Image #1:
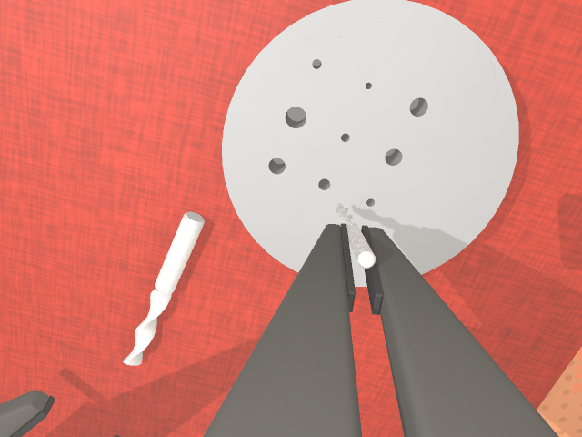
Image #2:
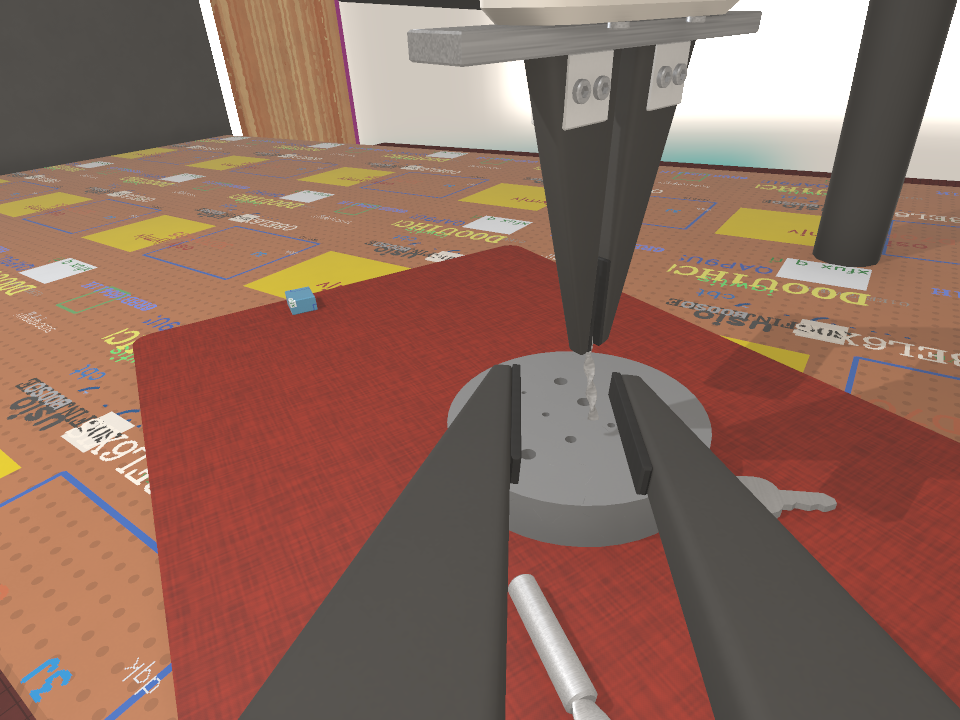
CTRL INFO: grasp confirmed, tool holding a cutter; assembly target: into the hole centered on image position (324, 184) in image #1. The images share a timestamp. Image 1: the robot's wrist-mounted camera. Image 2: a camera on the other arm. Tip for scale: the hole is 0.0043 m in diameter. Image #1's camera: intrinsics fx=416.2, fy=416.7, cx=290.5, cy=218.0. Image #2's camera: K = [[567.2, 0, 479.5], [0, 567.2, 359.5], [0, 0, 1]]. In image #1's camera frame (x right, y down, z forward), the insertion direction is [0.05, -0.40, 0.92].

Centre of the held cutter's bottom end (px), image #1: (341, 208)
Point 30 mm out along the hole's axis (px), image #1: (327, 216)
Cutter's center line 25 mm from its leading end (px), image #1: (350, 226)
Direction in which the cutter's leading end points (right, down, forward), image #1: [0.01, -0.24, 0.97]
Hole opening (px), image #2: (570, 439)
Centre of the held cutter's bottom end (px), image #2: (593, 419)
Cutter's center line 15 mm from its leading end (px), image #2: (590, 382)
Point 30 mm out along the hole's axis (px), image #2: (573, 371)
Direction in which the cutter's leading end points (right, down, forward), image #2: [0.14, 0.92, 0.37]
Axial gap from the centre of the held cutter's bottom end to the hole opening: 9 mm
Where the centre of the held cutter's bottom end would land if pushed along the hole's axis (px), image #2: (592, 437)
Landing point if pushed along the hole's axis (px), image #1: (339, 199)
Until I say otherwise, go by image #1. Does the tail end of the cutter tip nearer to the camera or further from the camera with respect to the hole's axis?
Nearer
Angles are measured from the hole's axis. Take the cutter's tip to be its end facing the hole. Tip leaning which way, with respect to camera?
Away from the camera.
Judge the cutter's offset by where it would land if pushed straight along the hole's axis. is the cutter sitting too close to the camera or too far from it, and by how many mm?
too far from the camera, 7 mm
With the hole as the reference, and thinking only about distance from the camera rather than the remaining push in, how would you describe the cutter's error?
Further from the camera than the target
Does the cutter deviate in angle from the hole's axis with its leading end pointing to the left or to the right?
Left
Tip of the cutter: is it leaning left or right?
Left.
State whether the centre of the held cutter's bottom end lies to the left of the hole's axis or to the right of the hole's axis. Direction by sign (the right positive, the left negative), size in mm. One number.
5
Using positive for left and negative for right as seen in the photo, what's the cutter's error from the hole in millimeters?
-5 mm
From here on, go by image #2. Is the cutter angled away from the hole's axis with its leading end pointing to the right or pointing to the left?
Right
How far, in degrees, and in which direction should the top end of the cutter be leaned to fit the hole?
7° to the right
